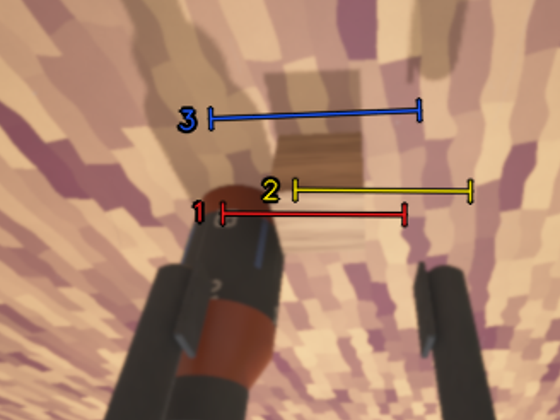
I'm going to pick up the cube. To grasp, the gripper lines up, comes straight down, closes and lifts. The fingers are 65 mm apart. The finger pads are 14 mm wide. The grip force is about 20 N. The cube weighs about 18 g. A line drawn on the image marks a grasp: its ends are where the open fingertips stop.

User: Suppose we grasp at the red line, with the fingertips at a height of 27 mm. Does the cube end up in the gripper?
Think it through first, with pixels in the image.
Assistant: Open fingertips: (222, 213) and (404, 214)
Way in: clear.
The fingers overlap it by 5 mm from their tips.
Width at the pads: 31 mm
Once gripped, the pads press on it head-on.
Weight: about 18 g
Center of mass: (322, 193), 0 mm horizontally from the middle of where it's gripped
The pads can hold that.
Answer: Yes
